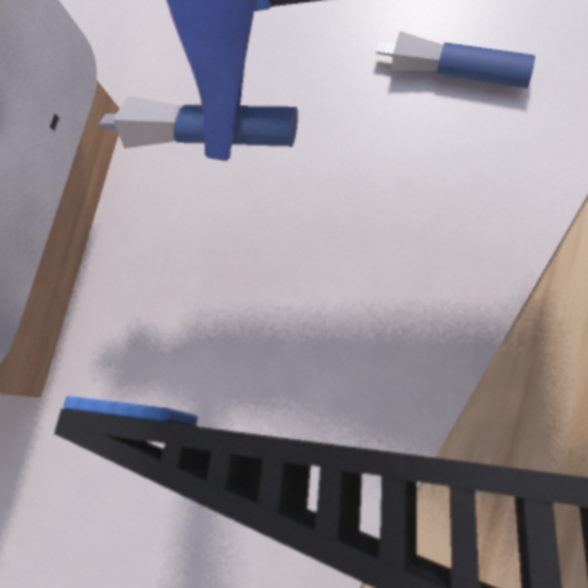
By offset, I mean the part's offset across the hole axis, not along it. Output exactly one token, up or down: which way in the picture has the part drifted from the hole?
up
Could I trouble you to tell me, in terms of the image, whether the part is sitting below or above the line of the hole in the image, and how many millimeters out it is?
Above, 1 mm
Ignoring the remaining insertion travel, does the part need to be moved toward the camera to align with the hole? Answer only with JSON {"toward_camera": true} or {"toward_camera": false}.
{"toward_camera": false}
